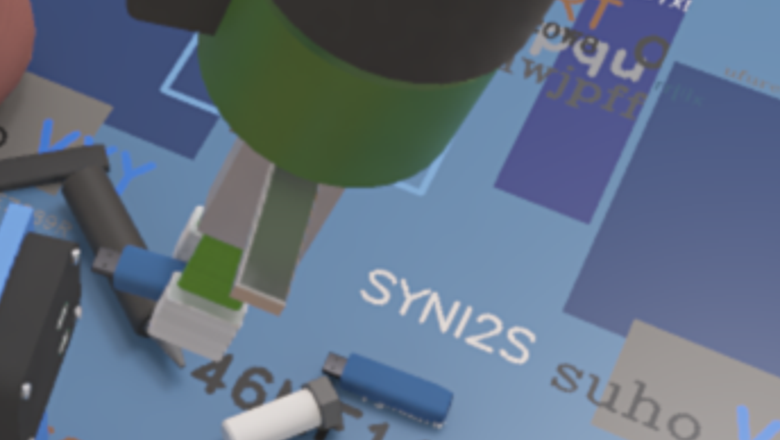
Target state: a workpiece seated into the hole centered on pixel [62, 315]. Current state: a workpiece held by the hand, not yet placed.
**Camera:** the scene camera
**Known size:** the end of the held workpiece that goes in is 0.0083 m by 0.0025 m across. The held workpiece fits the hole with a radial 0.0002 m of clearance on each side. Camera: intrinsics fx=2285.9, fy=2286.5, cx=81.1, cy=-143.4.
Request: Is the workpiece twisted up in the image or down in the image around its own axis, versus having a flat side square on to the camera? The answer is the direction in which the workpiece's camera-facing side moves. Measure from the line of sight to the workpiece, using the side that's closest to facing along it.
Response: Up
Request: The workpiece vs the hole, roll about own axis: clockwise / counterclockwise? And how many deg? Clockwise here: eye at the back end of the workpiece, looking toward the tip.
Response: Can't tell exactly from this view: somewhere between 13° clockwise and 22° counterclockwise. I'd look again from closer, or from another side.
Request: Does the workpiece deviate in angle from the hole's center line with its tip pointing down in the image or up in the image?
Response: Up
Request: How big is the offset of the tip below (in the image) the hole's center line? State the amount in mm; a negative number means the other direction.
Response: -17.3
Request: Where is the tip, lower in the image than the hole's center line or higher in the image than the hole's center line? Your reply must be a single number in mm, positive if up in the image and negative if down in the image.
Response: 17.3
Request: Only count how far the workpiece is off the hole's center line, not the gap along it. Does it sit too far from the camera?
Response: No.
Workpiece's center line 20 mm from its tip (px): [165, 279]
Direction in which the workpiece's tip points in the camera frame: [-0.94, -0.23, 0.27]
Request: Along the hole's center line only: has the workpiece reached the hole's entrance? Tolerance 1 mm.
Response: No
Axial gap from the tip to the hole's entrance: 11.3 mm
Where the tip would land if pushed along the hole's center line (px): [56, 249]
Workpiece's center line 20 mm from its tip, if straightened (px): [166, 276]
